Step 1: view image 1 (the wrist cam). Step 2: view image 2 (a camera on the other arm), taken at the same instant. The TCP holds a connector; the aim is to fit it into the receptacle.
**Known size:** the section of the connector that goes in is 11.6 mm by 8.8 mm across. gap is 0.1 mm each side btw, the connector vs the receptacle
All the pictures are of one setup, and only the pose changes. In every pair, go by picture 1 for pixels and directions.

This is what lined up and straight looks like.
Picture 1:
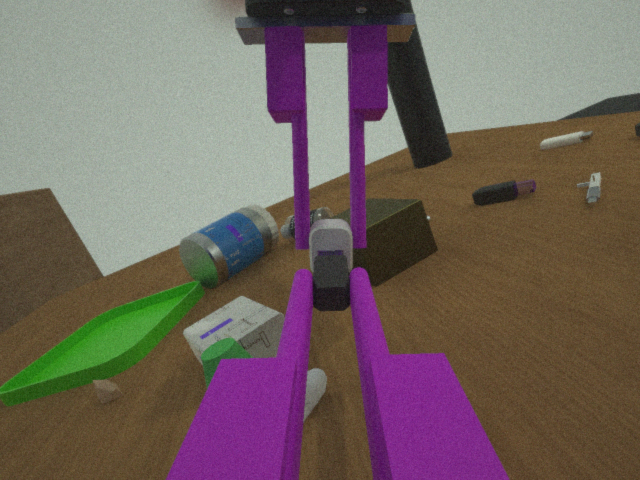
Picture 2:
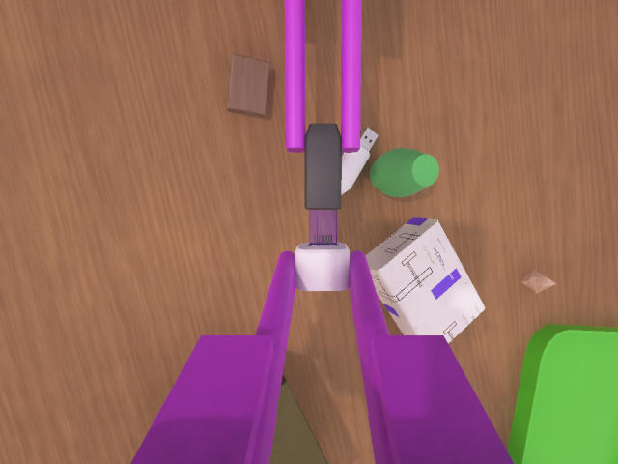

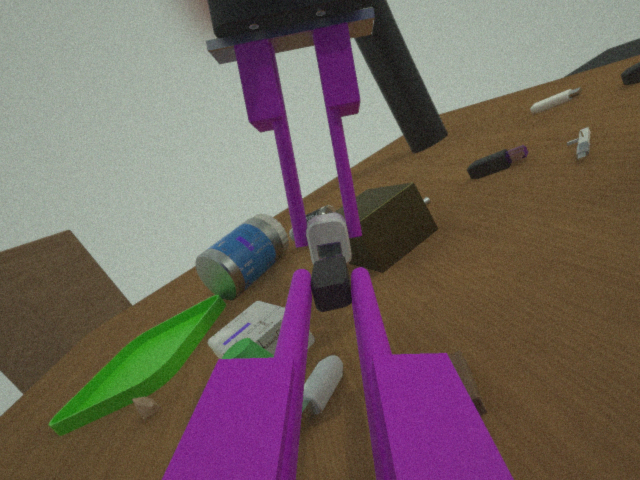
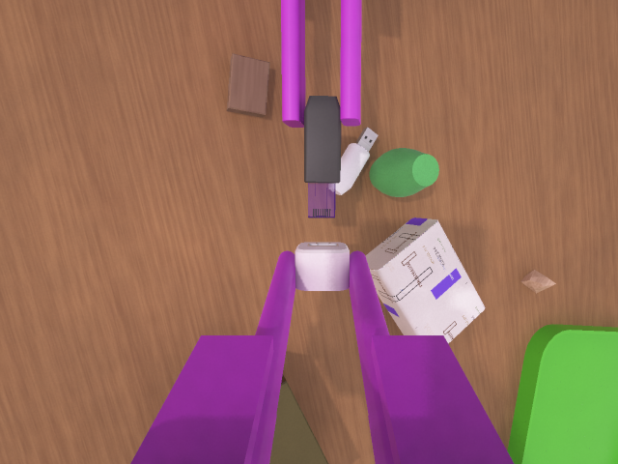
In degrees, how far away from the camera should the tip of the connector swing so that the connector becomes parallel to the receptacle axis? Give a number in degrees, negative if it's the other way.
-3

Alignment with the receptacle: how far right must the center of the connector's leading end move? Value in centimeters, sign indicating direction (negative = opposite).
-0.1
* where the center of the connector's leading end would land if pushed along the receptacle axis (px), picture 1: (332, 255)

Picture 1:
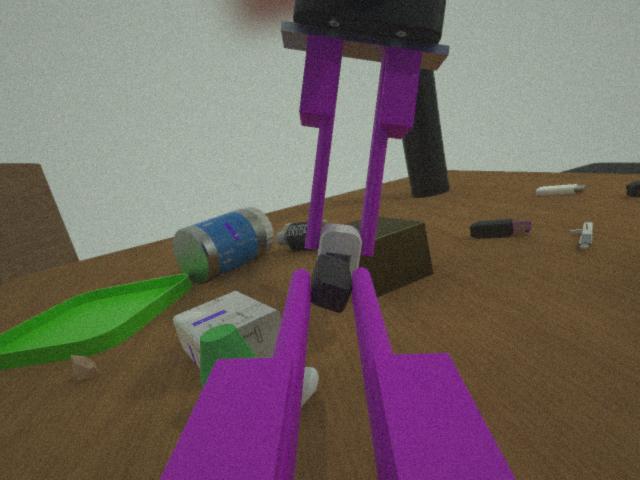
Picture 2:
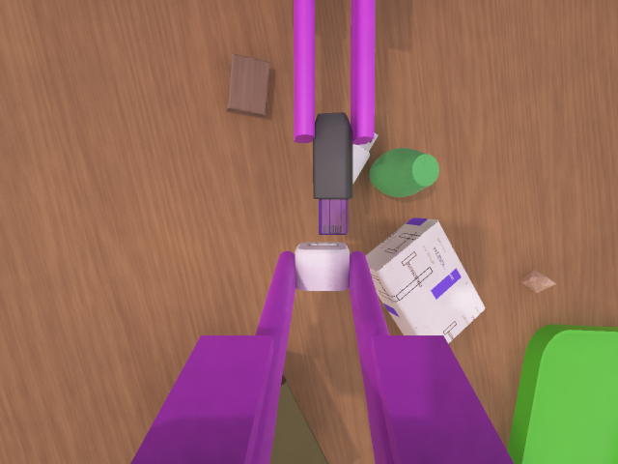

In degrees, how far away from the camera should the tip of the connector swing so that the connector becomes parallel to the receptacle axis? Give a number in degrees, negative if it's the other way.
0

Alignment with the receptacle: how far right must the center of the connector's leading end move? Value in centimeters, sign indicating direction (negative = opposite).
0.4
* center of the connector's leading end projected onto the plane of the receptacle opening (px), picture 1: (329, 259)

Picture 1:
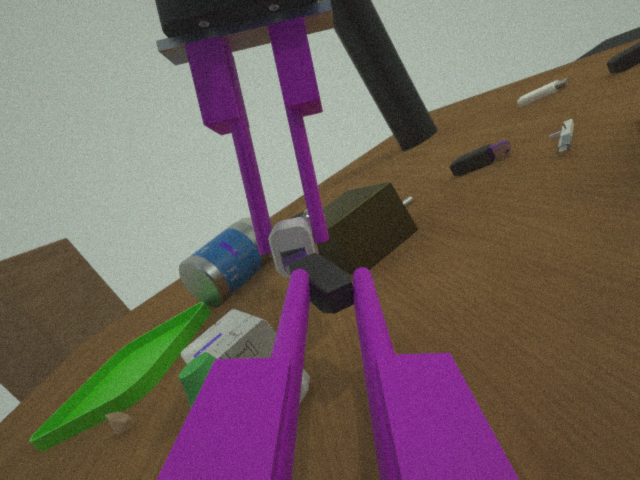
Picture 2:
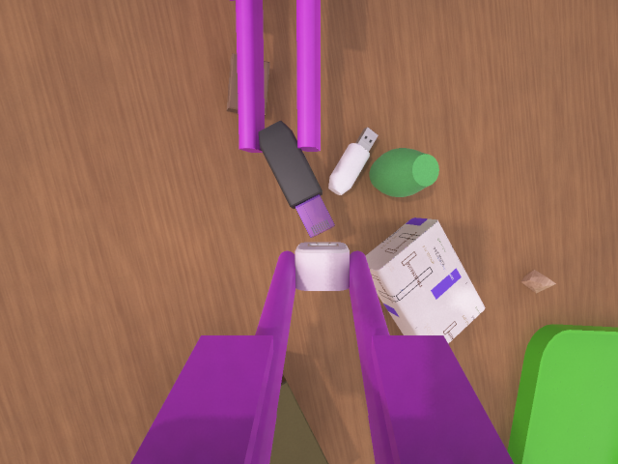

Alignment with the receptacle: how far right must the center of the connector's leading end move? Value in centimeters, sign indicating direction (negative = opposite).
0.0
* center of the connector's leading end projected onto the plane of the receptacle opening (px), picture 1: (293, 256)
